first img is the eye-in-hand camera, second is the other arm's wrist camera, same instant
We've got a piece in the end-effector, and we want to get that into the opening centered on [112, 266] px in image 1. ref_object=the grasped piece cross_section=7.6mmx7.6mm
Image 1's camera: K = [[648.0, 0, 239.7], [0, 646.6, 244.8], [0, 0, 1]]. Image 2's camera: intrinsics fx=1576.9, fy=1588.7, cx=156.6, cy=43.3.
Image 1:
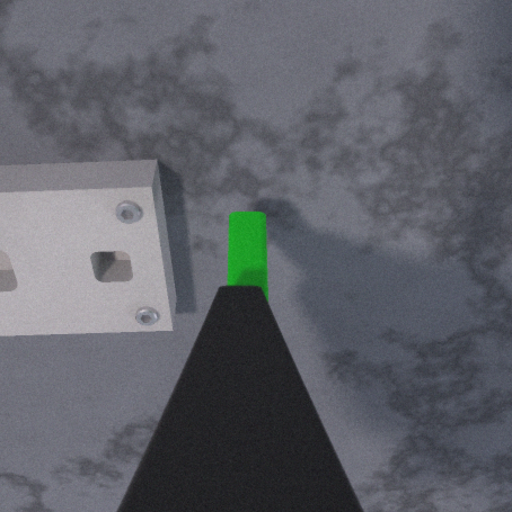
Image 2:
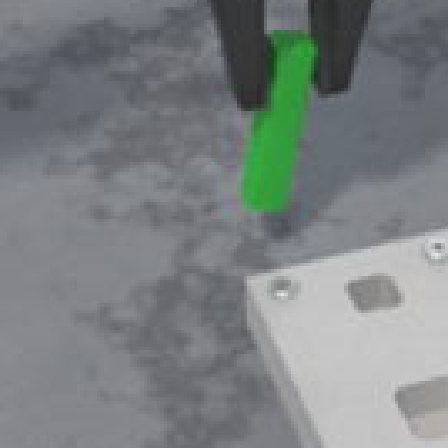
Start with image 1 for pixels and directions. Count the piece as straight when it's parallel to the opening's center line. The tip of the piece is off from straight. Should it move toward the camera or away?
away
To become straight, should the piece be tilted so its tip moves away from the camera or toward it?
It should be tilted so its tip moves away from the camera.
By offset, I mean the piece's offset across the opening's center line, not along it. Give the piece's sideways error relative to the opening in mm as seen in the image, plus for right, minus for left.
+27.4 mm
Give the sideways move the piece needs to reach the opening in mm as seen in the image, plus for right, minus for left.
-27.4 mm
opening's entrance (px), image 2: (374,293)
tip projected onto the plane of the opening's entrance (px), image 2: (262,201)
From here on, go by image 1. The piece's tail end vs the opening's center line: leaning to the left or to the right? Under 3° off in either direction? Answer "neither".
neither
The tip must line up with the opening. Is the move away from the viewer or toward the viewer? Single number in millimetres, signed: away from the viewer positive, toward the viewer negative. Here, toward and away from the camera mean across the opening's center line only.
16.6
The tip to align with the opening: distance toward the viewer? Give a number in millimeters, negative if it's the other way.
-16.6
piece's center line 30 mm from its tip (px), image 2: (288,64)
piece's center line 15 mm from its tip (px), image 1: (247,280)
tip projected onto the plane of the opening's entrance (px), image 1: (247,222)
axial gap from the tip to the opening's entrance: 0.9 mm
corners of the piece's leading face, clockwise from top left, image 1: (228,211), (266,211), (265,237), (229,237)
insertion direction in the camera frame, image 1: [0.00, -0.60, 0.80]
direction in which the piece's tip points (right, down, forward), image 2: [-0.12, 0.84, 0.52]
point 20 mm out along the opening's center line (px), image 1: (95,330)
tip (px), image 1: (247,224)
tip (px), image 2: (262,198)
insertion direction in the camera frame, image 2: [0.07, 0.83, 0.56]
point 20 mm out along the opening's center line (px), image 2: (374,204)
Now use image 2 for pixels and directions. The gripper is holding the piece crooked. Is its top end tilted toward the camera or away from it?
away
